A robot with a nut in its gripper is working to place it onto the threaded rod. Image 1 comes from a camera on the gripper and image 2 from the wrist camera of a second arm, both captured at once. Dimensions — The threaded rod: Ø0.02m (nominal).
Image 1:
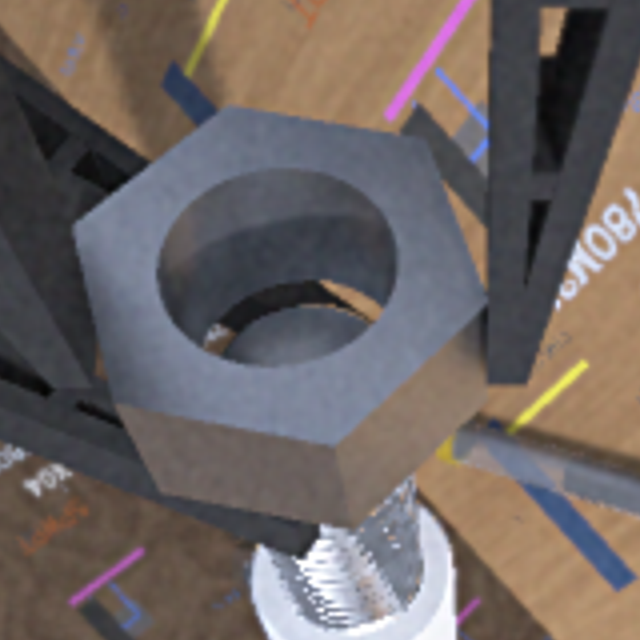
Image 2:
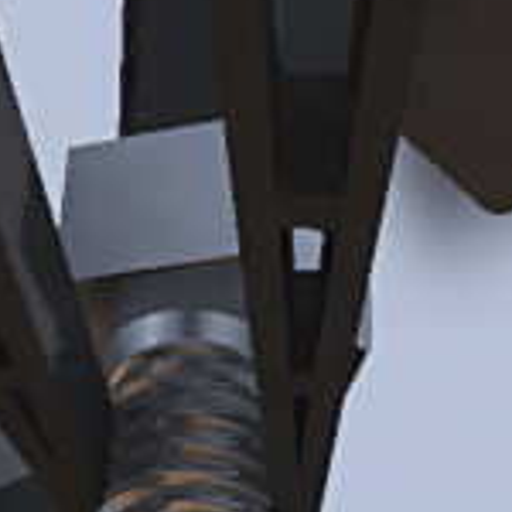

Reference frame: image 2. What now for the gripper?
It's lined up and straight, so push it straight on.
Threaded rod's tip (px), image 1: (306, 381)
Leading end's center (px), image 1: (302, 368)
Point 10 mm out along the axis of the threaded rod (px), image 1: (293, 326)
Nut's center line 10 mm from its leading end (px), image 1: (288, 310)
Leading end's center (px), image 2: (202, 374)
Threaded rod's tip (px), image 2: (202, 394)
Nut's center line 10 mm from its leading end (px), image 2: (207, 298)
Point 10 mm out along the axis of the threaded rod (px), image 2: (207, 316)
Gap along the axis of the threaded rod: 2 mm
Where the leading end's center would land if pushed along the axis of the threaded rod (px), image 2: (201, 392)
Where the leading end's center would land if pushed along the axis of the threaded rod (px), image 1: (305, 380)
